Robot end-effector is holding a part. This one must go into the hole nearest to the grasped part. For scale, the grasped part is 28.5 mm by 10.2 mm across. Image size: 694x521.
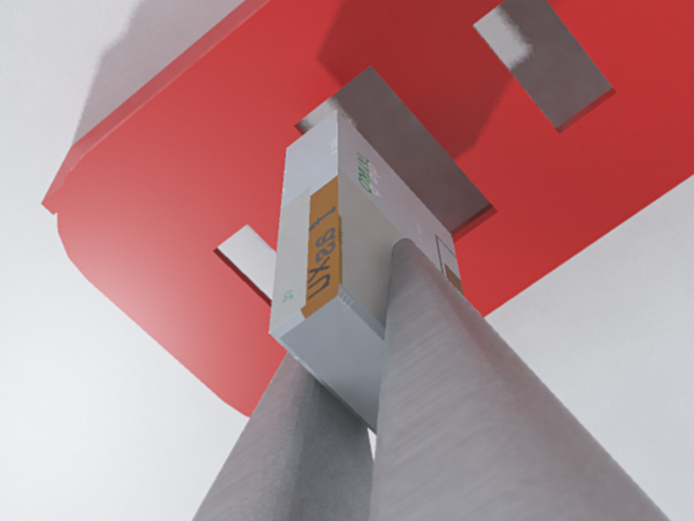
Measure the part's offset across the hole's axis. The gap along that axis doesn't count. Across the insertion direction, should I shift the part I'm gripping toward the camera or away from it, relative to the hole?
I should shift it away from the camera.
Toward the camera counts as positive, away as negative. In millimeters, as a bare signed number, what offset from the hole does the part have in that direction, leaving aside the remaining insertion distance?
2.5
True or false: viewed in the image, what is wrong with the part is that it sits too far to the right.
False
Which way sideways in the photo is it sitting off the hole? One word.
left
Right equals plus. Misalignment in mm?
-4.8 mm
